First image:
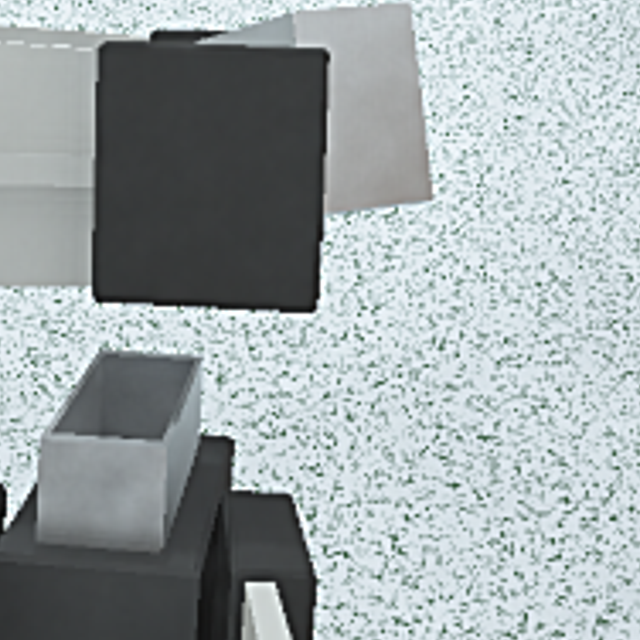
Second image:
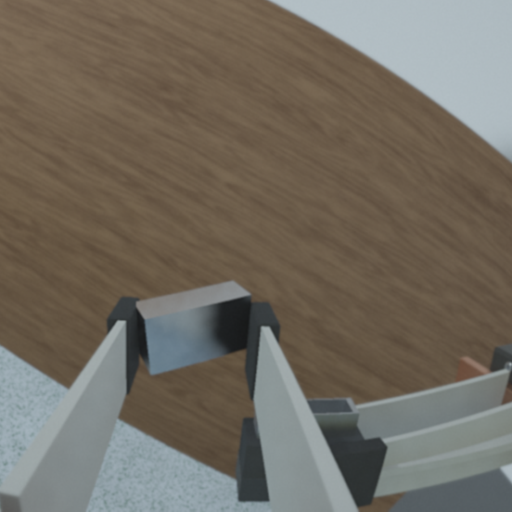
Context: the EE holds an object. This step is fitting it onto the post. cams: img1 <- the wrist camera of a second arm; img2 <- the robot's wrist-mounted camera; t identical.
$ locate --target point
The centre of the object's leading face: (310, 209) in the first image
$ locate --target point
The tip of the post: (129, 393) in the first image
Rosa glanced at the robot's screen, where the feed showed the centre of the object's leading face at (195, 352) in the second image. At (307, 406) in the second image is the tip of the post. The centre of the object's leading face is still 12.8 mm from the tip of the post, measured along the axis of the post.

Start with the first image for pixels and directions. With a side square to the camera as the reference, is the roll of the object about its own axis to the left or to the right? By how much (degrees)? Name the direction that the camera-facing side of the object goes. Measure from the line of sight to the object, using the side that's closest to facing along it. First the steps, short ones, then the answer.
Across its leading end, its midline runs from (255, 216) to (364, 202)
Square to the camera, that would run from (251, 215) to (368, 202)
So it's rolled about 22° to the right
Final answer: right, 22°

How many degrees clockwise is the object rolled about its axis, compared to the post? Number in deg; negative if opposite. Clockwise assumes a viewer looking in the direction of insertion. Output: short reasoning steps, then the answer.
Across its leading end, its midline runs from (255, 216) to (364, 202)
Matched to the post, that would run from (251, 215) to (369, 203)
So it's rolled about 23° anticlockwise
Final answer: -23

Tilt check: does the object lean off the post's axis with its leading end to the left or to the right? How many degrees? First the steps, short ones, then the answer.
Leading end at (310, 209)
20 mm back along its center line: (290, 36)
If it were straight, that would be at (317, 35)
The difference has a component of 27.0 px to the left
At about 8.71 px/mm, that's 27.0 / 8.71 = 3.1 mm
Its back end leans asin(3.1 / 20) = 9° that way, so its leading end points to the right
Final answer: right, 9°

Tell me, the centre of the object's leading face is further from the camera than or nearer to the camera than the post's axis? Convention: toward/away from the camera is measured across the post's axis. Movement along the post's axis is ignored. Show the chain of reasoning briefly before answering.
The first image: leading end at (310, 209), post at (129, 393)
The second image: leading end at (195, 352), post at (307, 406)
Let g be the gap along the axis, d the offset away from the first image's camera, and s the offset to the right in the first image
s ≈ 17.8 mm
In the first image it looks 21.8 mm out along the axis: 0.97 g + 0.25 d - 0.02 s = 21.8
In the second image it looks -42.0 mm across the axis (right is positive): -0.94 d - 0.34 s = -42.0
Solving: g = 13.0 mm, d = 38.2 mm
Final answer: further

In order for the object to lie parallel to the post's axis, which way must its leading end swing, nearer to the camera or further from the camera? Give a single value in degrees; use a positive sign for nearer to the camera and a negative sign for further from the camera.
-6

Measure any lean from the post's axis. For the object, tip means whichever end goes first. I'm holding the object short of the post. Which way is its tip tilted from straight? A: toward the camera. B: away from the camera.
A

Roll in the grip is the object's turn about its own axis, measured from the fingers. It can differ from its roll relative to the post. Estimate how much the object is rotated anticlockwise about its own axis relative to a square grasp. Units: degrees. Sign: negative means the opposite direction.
+24

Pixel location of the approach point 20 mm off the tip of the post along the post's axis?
(137, 181)

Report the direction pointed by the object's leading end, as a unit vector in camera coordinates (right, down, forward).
[0.12, 0.99, 0.05]

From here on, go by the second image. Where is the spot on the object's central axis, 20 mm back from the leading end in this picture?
(192, 302)

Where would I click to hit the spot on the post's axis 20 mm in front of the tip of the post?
(316, 353)

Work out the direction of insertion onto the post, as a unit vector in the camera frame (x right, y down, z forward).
[-0.02, 0.99, 0.14]

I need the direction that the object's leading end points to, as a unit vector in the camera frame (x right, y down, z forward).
[0.09, 0.95, 0.29]

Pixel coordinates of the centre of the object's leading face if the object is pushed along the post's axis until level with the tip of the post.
(193, 384)

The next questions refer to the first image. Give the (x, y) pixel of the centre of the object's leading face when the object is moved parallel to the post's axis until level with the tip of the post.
(304, 318)

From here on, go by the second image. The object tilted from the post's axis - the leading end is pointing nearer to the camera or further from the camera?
further
